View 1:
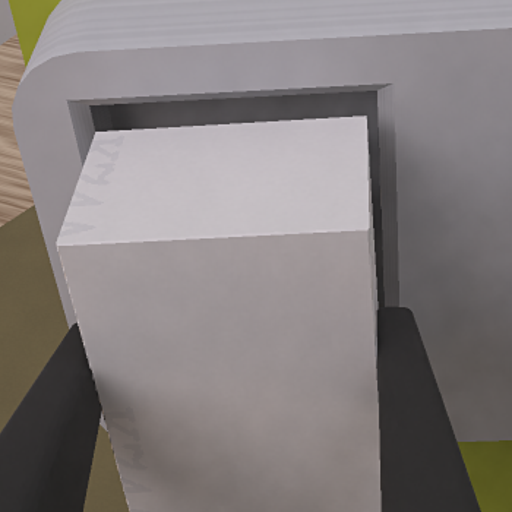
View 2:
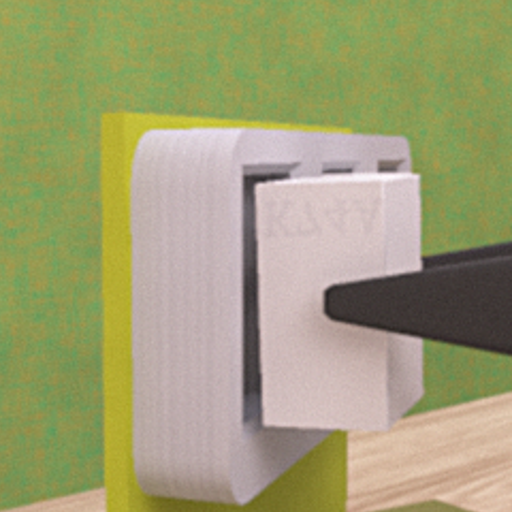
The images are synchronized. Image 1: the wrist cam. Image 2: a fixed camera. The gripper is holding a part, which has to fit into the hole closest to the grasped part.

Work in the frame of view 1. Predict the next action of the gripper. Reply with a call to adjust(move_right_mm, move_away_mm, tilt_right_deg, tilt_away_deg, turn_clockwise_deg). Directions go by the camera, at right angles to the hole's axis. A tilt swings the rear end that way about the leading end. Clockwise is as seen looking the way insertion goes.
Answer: adjust(-0.2, -0.2, 1, 2, 1)
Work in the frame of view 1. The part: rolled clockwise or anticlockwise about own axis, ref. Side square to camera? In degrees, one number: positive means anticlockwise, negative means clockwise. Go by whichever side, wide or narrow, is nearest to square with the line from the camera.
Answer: 12
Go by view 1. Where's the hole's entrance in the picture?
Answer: (251,259)
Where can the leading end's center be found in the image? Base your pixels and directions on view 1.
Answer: (251,270)
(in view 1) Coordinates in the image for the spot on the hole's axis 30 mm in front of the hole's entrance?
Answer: (235,425)
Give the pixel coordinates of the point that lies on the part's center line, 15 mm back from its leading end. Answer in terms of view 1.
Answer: (242,345)
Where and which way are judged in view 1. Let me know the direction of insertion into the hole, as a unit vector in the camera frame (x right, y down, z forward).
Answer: [0.02, -0.64, 0.77]
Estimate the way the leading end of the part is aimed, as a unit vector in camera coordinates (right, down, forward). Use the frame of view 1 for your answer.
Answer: [0.03, -0.61, 0.79]
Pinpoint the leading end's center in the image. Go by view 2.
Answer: (284,295)
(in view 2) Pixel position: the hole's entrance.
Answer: (273,294)
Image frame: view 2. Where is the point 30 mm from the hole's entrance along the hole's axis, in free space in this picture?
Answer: (428,300)
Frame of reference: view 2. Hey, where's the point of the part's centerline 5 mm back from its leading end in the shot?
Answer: (309,295)
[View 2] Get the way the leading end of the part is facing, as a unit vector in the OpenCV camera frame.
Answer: [-0.92, -0.01, 0.39]
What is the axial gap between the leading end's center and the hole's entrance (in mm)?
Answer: 2.2
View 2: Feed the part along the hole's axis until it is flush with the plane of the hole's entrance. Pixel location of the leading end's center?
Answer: (274,295)
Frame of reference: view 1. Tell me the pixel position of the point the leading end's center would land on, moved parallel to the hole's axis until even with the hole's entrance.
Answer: (252,260)
